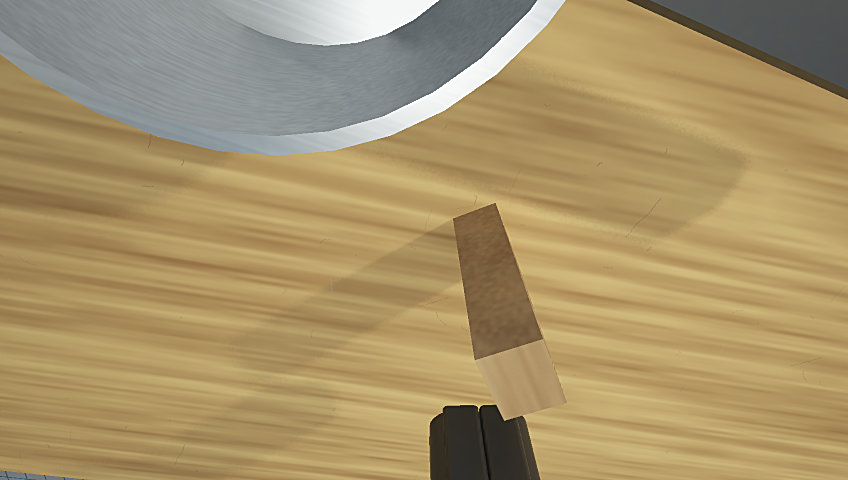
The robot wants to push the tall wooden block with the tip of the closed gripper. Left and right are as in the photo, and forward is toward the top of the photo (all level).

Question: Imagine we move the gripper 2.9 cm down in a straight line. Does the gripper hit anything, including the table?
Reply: No.
